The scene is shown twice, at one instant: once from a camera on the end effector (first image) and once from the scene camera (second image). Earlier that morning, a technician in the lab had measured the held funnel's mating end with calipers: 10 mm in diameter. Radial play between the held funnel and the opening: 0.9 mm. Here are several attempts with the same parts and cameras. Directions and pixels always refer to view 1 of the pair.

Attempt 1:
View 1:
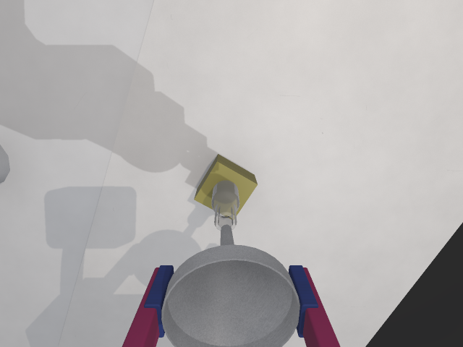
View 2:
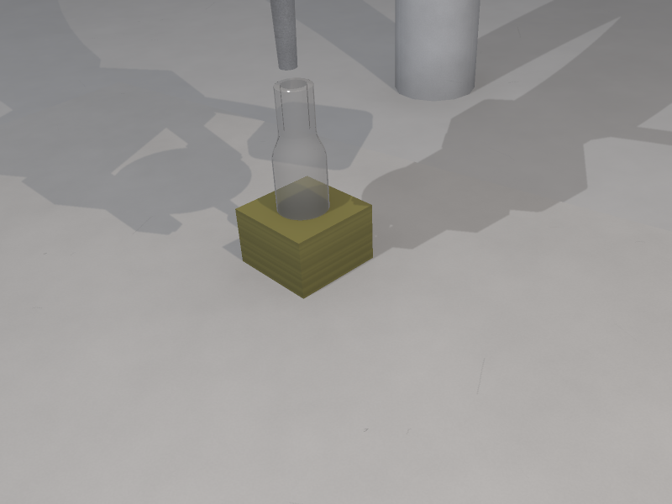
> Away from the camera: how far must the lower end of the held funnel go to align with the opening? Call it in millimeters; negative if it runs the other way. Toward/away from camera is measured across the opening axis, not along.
-1.5
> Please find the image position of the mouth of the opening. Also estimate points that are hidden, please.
x=225, y=222

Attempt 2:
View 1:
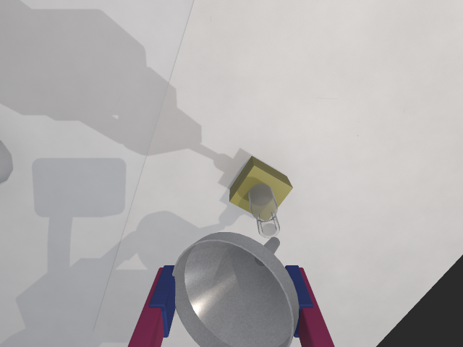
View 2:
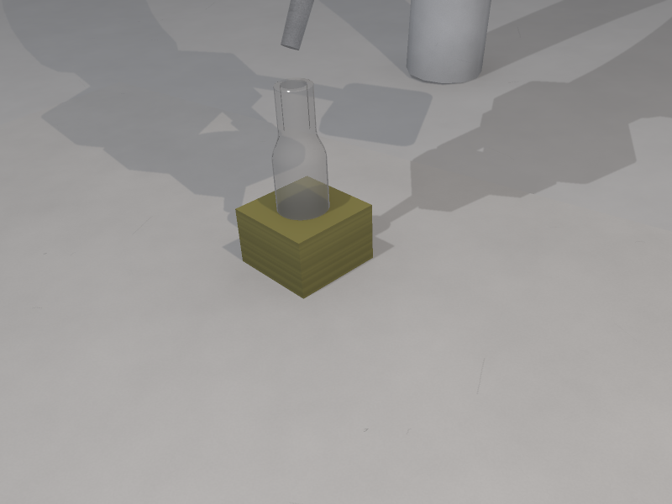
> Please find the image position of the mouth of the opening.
x=269, y=229
